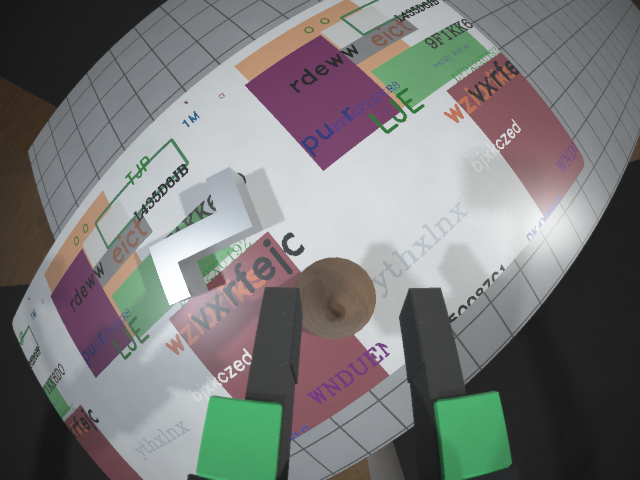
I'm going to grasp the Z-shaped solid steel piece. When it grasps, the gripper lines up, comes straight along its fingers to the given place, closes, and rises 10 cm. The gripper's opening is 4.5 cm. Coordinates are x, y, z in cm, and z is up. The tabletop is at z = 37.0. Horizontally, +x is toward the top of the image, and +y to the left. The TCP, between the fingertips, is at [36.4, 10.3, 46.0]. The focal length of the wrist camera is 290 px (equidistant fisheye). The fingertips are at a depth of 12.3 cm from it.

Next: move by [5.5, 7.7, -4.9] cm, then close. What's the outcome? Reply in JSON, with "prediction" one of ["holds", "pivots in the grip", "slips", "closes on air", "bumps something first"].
{"prediction": "closes on air"}
